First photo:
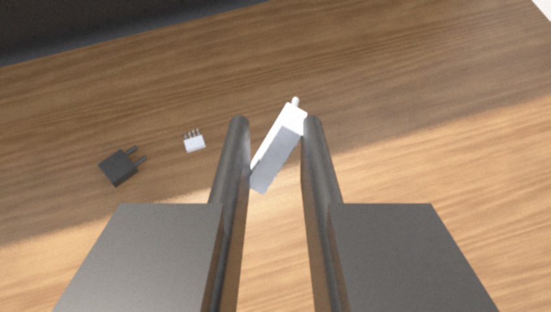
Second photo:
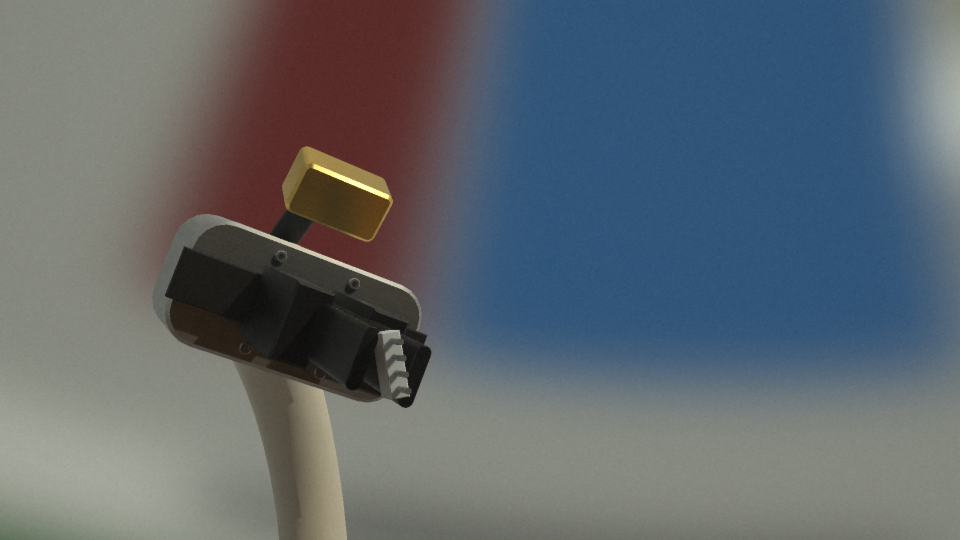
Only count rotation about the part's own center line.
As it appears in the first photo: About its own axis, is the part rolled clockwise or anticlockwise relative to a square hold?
clockwise
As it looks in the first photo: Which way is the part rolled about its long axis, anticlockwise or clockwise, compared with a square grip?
clockwise
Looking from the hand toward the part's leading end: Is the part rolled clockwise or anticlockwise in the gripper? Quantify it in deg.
clockwise, 28 deg
